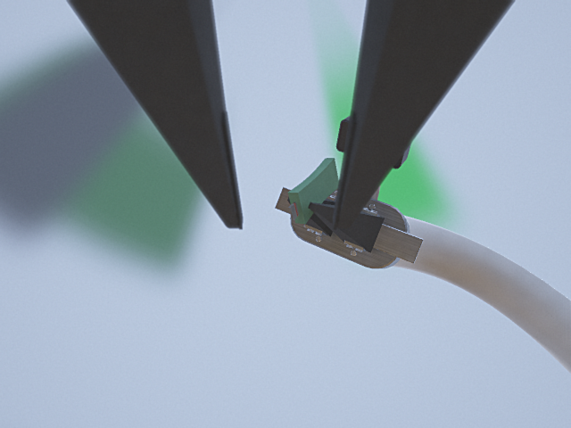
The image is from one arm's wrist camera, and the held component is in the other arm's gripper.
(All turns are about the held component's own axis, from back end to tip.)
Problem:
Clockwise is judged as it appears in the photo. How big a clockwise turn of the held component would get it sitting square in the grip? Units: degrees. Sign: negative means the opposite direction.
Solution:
19
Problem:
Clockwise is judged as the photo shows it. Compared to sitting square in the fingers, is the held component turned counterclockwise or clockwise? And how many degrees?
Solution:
Counterclockwise, 19°
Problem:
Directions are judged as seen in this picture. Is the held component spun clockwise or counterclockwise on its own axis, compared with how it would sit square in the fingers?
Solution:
Counterclockwise
